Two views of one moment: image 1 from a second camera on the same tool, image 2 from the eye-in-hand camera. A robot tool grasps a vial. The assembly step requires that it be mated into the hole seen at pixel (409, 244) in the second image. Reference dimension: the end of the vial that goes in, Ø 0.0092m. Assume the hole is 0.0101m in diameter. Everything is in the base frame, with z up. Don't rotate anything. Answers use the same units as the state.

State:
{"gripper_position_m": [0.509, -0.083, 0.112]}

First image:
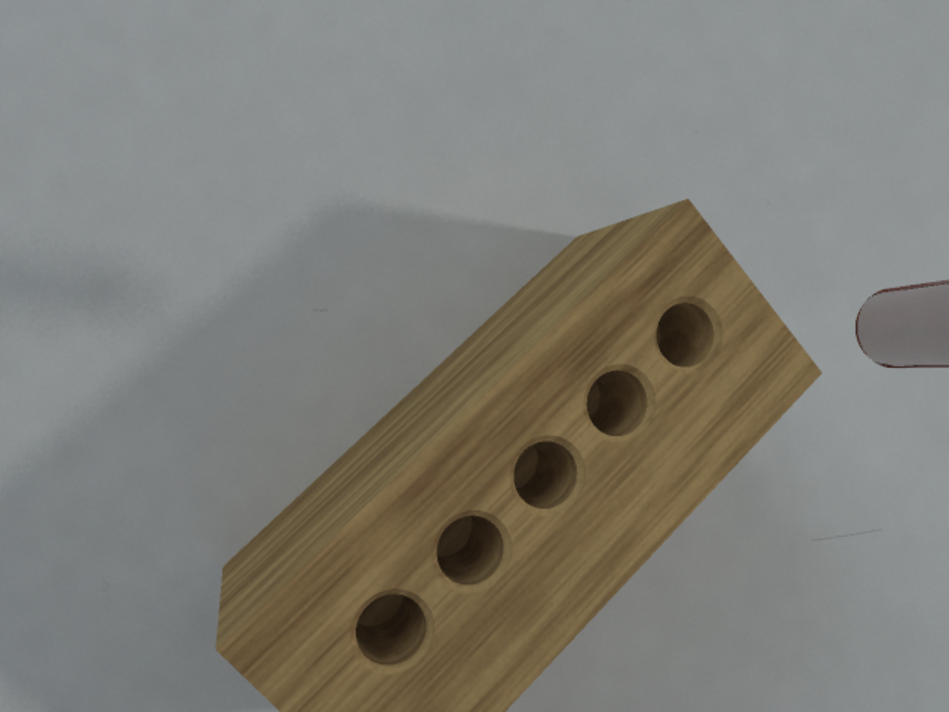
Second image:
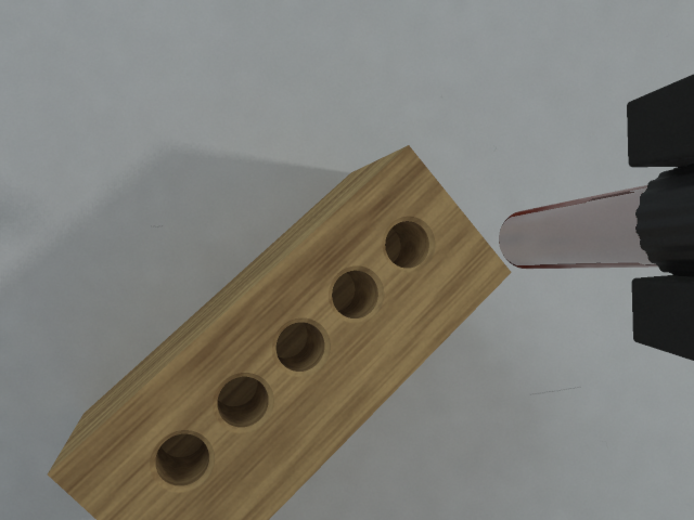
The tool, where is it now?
[0.509, -0.083, 0.112]
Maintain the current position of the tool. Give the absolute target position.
[0.509, -0.083, 0.112]
